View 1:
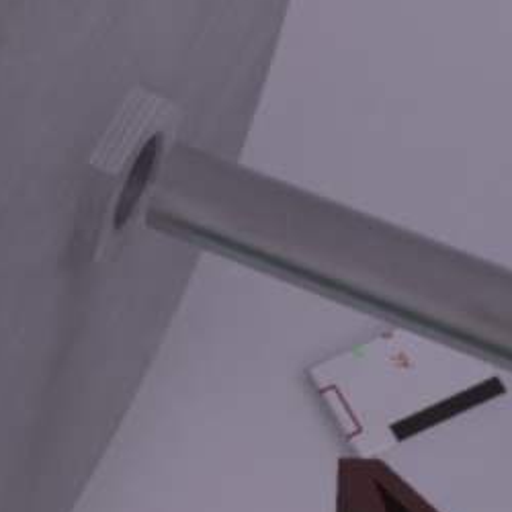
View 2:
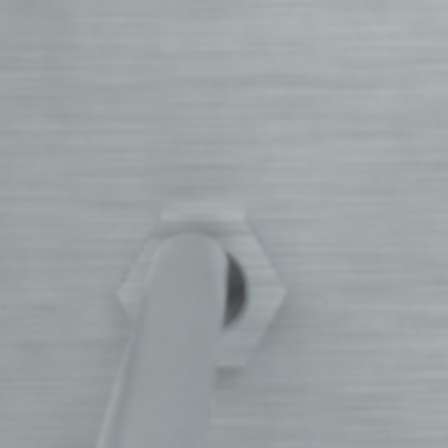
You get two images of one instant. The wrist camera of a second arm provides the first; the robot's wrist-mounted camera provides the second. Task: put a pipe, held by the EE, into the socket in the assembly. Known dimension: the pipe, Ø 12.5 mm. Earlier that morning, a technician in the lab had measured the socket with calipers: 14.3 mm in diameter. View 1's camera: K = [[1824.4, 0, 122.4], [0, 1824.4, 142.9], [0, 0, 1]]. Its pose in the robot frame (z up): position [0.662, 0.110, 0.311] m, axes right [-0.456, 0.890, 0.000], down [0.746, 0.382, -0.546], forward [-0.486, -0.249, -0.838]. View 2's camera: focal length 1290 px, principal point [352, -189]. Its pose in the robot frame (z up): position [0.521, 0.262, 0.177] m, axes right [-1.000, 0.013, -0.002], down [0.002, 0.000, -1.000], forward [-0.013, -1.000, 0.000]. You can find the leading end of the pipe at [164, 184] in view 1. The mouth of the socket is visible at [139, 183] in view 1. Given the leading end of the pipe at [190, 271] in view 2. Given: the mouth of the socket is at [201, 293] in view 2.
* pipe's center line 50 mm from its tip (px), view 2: [158, 419]
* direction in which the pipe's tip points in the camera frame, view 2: [-0.05, 0.00, 1.00]
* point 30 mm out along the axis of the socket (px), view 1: [340, 269]
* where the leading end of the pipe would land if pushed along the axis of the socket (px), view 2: [192, 261]
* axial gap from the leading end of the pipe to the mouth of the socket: 4.5 mm
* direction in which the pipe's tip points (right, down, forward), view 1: [-0.91, -0.35, 0.23]
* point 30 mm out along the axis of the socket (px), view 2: [180, 373]
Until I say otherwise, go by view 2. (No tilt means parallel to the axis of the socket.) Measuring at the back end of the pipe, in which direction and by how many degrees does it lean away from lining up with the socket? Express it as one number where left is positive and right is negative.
-2°
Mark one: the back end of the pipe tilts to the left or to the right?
right
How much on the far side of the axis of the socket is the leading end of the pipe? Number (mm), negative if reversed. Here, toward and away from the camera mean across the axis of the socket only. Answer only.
-4.6
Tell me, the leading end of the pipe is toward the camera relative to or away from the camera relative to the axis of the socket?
toward
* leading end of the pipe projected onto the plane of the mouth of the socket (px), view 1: [134, 171]
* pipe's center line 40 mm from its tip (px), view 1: [447, 295]
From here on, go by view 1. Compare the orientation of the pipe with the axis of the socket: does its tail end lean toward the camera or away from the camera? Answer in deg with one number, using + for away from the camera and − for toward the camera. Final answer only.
1
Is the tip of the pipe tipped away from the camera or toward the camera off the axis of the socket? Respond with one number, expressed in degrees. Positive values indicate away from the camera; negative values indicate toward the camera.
-1
